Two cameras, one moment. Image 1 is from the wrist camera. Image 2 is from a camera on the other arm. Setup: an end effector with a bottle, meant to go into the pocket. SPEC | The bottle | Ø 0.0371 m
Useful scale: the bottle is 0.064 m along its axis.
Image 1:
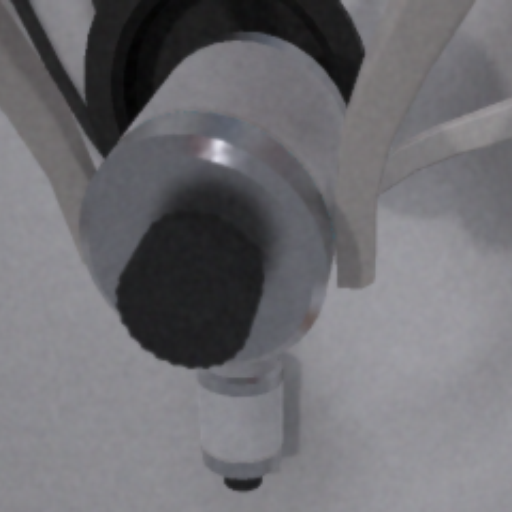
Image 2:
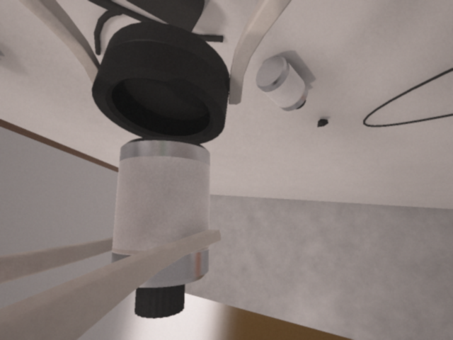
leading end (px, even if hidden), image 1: (261, 137)
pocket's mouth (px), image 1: (230, 111)
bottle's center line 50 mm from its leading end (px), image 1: (205, 264)
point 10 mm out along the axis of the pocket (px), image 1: (222, 117)
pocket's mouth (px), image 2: (161, 115)
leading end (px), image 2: (167, 149)
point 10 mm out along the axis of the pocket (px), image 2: (157, 133)
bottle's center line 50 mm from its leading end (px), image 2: (161, 271)
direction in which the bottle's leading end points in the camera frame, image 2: [0.00, -0.98, 0.18]
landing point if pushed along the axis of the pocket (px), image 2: (175, 110)
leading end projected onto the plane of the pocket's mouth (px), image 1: (272, 123)
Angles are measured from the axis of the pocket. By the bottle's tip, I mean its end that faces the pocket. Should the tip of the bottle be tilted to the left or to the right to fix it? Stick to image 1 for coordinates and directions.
The tip should be tilted to the left.
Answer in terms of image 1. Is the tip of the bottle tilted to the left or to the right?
The tip is tilted to the right.
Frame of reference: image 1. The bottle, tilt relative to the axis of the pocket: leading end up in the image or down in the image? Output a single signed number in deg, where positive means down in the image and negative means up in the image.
-12
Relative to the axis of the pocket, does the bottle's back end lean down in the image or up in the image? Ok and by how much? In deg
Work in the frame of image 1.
down, 12 degrees
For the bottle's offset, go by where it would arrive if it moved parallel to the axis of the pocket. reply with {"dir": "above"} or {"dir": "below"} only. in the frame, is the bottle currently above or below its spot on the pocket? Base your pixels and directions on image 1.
{"dir": "below"}
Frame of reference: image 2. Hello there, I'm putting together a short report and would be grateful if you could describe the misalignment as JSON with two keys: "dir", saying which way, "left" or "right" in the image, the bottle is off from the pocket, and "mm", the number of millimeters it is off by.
{"dir": "right", "mm": 6}
